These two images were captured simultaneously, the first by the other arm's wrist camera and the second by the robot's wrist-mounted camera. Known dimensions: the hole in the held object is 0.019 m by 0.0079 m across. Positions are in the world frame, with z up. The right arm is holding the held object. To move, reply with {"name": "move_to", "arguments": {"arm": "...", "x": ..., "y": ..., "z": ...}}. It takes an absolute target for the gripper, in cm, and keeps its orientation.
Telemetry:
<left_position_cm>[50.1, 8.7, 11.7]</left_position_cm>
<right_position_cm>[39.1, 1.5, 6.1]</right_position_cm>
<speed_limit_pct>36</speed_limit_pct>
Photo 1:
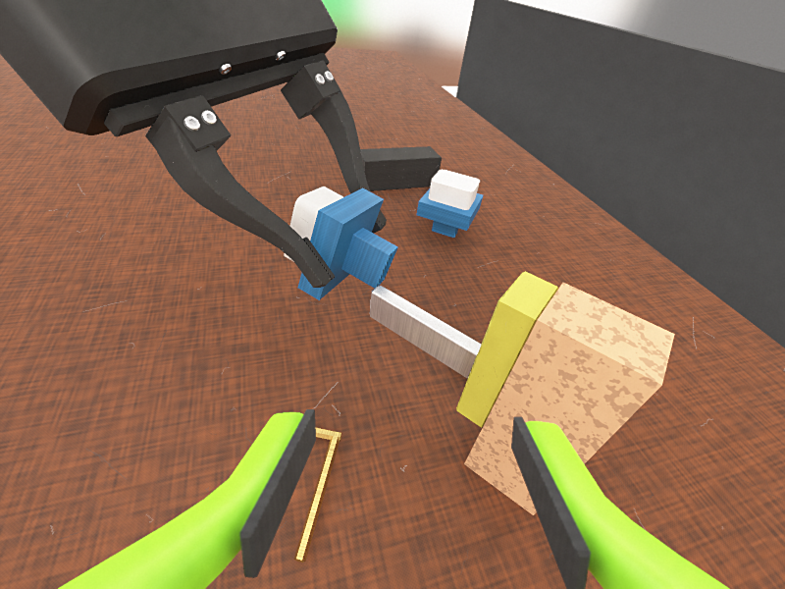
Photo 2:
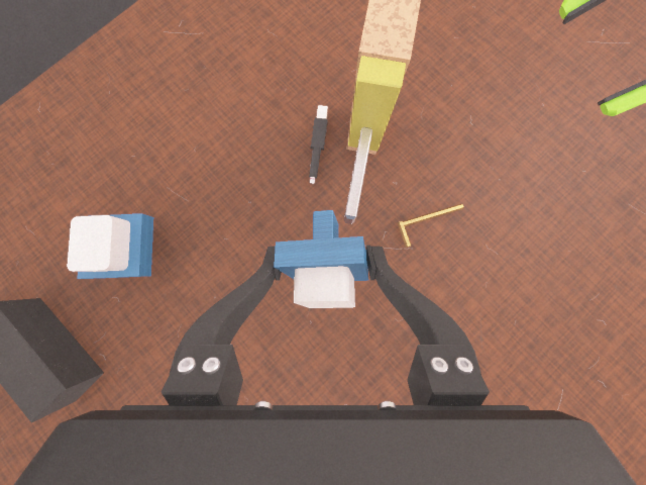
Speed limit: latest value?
36%
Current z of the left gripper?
11.7
